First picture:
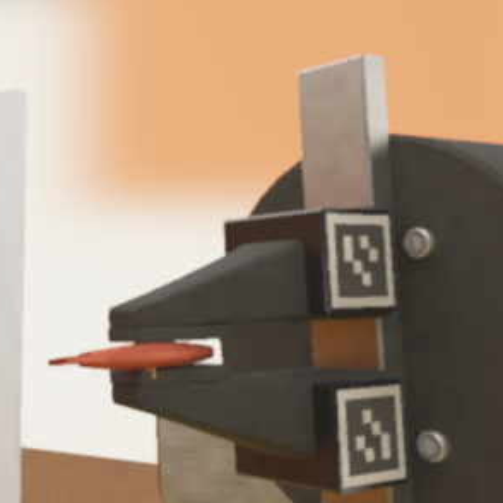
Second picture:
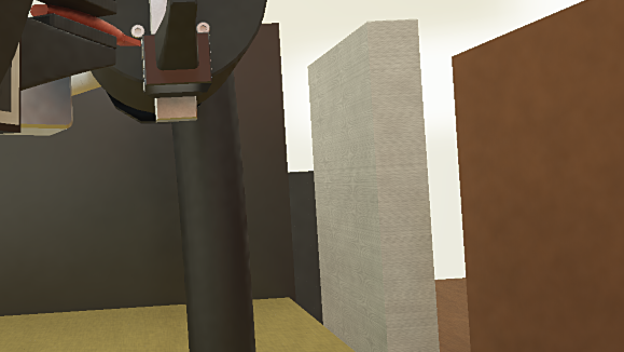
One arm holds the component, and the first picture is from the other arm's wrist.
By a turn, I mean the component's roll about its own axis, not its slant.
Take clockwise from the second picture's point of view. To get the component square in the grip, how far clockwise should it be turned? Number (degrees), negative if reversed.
-7
